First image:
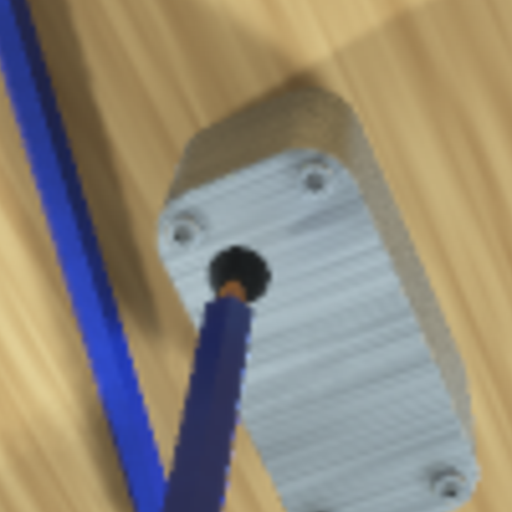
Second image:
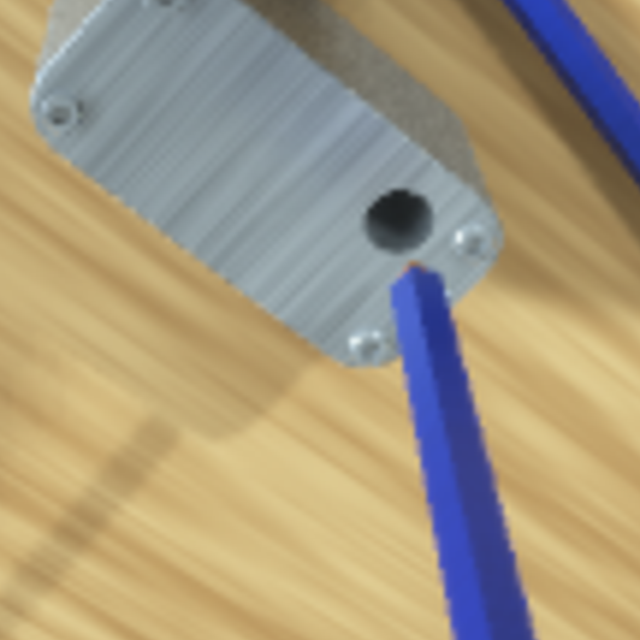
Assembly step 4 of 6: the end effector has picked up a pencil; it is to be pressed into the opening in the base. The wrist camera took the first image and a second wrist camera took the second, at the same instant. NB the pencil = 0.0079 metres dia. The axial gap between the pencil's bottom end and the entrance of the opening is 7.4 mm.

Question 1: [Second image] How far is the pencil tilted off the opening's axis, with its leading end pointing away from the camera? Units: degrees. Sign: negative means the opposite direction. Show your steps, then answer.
Leading end at [412, 261]
50 mm back along its center line: [447, 423]
If it were straight, that would be at [464, 464]
The difference has a component of 42.7 px nearer to the camera
At about 7.43 px/mm, that's 42.7 / 7.43 = 5.7 mm
Its rear end leans asin(5.7 / 50) = 7° that way, so its leading end points further from the camera
So: +7

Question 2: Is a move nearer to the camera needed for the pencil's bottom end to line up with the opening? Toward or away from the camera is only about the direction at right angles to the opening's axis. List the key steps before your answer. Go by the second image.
The second image: leading end at [412, 261], opening at [399, 221]
The first image: leading end at [235, 278], opening at [238, 276]
Let g be the gap along the axis, d the offset away from the second image's camera, and s the offset to the right in the second image
s ≈ 0.3 mm
In the second image it looks 5.7 mm out along the axis: 0.45 g + 0.89 d = 5.7
In the first image it looks 0.4 mm out along the axis: 0.39 g - 0.92 d + 0.02 s = 0.4
Solving: g = 7.4 mm, d = 2.7 mm
So: Yes

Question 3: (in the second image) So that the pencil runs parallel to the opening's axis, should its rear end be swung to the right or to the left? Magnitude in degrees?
1 degree right

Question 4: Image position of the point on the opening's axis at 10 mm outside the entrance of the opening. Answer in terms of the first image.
[233, 301]

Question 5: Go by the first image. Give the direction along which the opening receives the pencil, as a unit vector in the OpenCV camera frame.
[0.19, -0.48, 0.86]

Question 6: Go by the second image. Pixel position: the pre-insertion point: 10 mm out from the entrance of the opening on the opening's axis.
[407, 254]

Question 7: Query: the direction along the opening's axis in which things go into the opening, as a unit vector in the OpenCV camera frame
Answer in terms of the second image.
[-0.18, -0.44, 0.88]

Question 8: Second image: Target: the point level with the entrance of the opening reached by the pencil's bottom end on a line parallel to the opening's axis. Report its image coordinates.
[405, 237]

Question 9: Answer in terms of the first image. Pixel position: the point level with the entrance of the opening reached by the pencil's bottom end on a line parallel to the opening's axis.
[239, 260]

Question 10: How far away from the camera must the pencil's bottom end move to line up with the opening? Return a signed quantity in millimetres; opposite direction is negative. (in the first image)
+2.7
